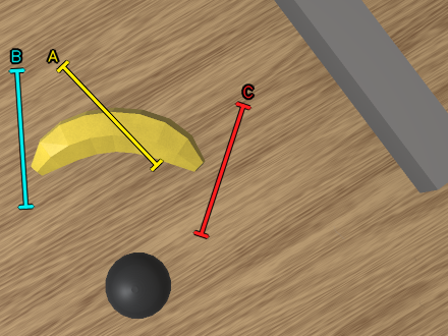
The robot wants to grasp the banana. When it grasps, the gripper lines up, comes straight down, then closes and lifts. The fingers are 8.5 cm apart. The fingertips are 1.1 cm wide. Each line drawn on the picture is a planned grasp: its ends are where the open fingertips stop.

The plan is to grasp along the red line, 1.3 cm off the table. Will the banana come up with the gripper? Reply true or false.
false
